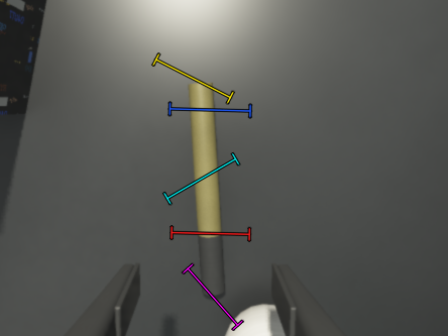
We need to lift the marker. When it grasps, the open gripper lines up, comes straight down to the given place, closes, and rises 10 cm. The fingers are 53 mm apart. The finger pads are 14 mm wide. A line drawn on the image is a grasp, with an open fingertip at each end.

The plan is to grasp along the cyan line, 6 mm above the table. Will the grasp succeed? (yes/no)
yes
